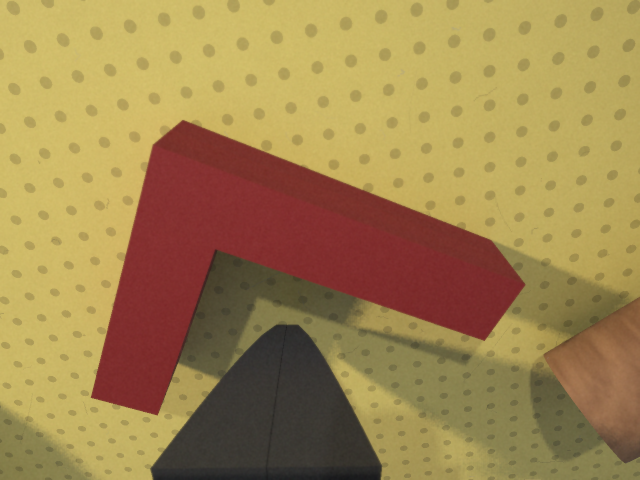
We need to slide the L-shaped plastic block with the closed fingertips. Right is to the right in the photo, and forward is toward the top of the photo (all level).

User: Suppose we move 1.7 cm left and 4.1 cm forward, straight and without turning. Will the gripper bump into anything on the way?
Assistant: Yes

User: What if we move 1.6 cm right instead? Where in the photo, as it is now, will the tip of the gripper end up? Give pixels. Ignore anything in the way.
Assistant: (333, 340)
